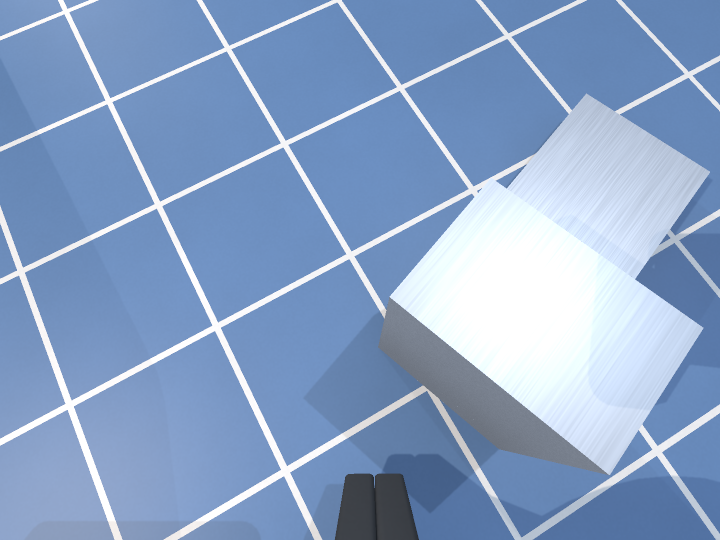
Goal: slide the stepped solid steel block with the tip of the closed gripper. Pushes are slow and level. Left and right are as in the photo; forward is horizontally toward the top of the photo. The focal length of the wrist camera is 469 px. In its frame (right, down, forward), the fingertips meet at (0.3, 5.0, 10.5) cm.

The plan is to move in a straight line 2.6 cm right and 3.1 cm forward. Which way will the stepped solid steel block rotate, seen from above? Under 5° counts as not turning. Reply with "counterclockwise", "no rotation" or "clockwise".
no rotation
